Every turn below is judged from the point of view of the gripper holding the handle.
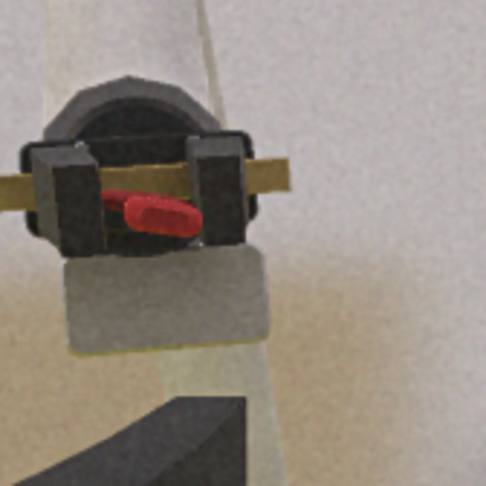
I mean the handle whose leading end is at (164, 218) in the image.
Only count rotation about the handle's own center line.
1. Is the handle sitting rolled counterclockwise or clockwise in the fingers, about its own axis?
Counterclockwise
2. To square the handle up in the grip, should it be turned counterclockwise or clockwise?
Clockwise
